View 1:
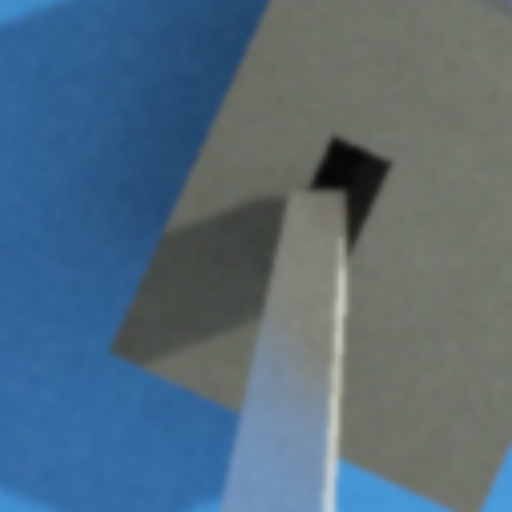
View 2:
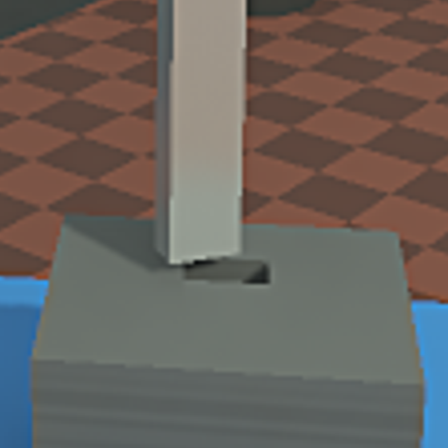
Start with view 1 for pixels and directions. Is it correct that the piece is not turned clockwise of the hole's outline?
Yes

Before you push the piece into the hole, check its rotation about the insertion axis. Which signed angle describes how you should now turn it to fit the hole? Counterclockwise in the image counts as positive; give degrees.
-25°

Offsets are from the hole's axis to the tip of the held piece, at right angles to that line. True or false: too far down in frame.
True

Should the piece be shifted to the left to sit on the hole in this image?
No

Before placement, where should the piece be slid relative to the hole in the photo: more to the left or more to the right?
It should be slid more to the right.
